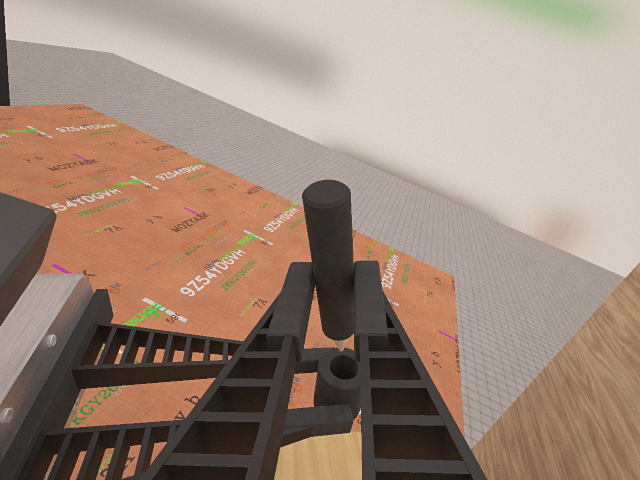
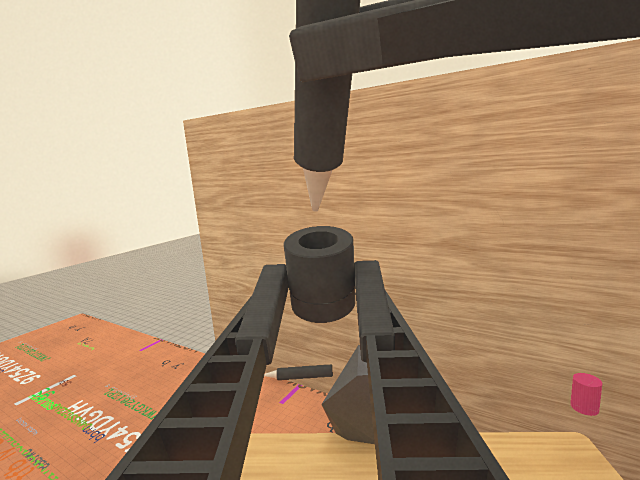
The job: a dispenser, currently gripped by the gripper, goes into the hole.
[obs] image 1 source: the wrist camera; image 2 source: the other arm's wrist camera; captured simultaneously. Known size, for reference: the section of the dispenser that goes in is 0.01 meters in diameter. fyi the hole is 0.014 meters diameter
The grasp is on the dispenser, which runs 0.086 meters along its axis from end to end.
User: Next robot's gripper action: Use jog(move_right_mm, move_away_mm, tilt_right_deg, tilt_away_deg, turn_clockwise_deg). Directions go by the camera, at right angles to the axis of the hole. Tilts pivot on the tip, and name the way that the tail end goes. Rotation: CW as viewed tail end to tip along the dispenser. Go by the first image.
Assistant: jog(2.8, 1.1, 9, 12, 0)
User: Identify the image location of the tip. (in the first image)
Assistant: (341,349)
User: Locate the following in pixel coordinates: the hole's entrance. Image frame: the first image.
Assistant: (344,366)
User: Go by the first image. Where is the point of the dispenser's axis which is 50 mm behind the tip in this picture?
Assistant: (334,274)
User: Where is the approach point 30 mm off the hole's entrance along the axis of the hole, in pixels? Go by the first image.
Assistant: (353,320)
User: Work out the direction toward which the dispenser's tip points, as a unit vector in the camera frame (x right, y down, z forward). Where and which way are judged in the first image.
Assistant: [0.08, 0.75, 0.66]
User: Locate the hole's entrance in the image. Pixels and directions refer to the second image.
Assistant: (318,239)
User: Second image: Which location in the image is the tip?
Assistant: (315,209)
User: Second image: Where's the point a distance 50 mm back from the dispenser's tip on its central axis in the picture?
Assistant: (325,37)
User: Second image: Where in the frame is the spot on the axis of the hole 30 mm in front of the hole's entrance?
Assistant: (311,154)
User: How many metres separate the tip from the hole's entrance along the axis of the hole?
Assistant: 0.0125 m
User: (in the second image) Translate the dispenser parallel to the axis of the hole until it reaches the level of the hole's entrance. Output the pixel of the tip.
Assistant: (317,243)
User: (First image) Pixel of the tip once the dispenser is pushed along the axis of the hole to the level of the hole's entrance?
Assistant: (337,367)
